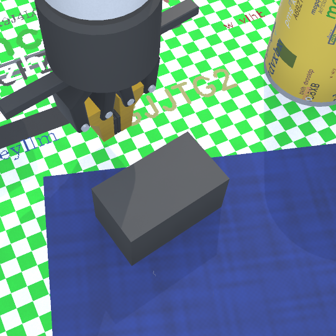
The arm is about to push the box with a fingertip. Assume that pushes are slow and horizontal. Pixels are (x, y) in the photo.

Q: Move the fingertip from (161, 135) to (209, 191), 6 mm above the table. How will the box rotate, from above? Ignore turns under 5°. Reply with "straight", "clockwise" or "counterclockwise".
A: clockwise
